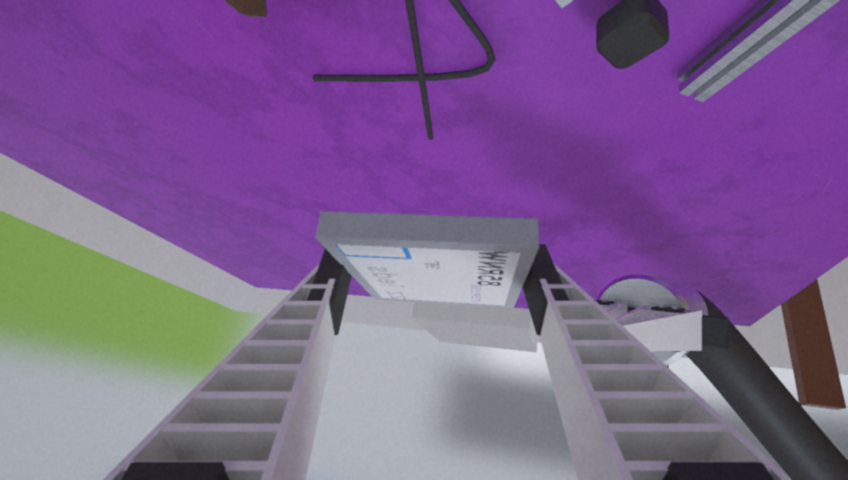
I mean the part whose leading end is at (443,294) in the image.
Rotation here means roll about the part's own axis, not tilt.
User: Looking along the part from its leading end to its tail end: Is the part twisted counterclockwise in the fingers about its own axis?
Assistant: Yes
